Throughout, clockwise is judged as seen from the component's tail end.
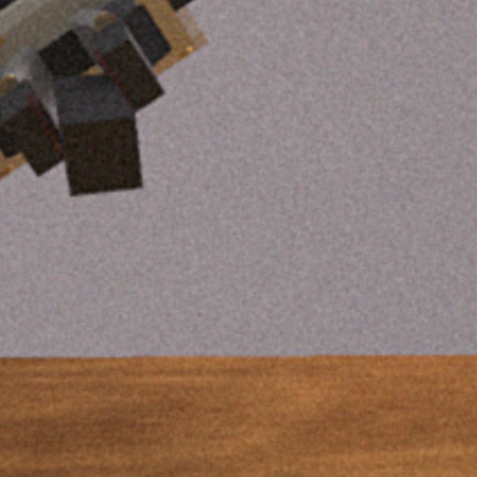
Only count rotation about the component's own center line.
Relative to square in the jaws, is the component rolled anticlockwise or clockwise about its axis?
anticlockwise
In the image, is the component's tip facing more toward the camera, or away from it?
toward
